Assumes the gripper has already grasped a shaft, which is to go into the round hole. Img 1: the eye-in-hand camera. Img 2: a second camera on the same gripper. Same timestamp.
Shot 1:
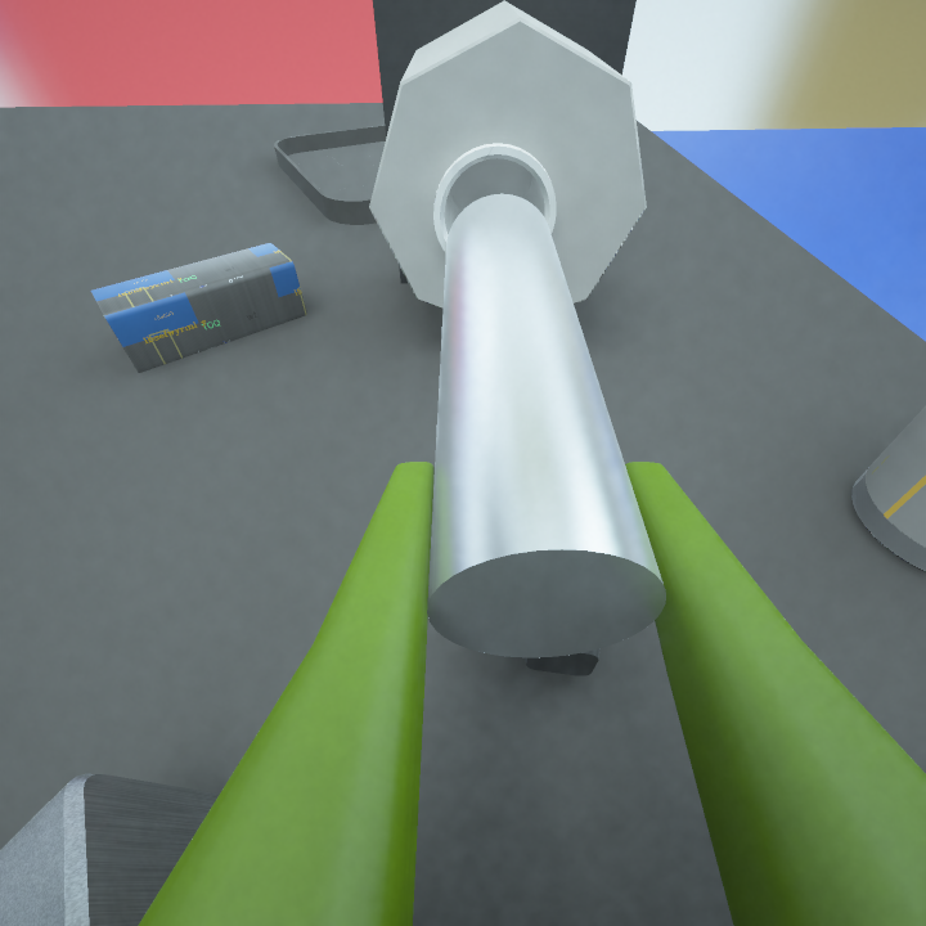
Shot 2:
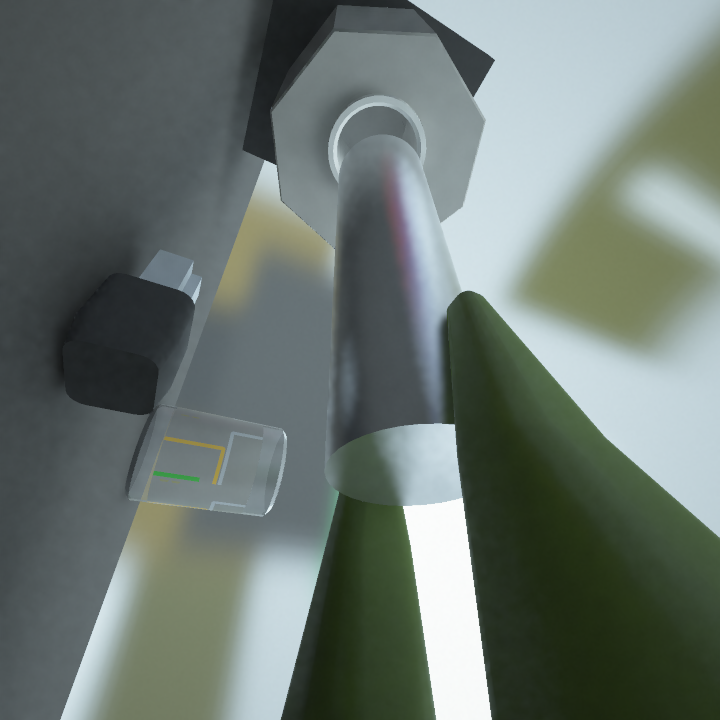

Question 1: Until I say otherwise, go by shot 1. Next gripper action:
It's lined up and straight, so slide it straight in.

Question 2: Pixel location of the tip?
[498, 251]

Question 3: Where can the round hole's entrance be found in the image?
[494, 217]

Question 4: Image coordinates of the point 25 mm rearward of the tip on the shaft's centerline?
[504, 296]

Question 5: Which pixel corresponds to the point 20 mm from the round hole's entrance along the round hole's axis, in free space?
[497, 244]

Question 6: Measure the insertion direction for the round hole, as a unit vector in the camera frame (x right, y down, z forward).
[0.00, -0.73, 0.68]

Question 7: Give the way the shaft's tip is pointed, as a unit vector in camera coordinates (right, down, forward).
[0.00, -0.73, 0.68]

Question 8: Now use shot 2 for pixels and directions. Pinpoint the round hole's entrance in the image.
[377, 154]

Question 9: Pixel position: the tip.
[380, 181]

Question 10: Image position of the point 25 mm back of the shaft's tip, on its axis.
[385, 217]

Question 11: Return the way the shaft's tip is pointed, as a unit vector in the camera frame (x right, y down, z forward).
[-0.02, -0.75, 0.66]

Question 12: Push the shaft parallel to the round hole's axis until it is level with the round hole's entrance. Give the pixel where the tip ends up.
[377, 154]

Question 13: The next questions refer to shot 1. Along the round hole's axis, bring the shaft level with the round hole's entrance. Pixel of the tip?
[494, 217]
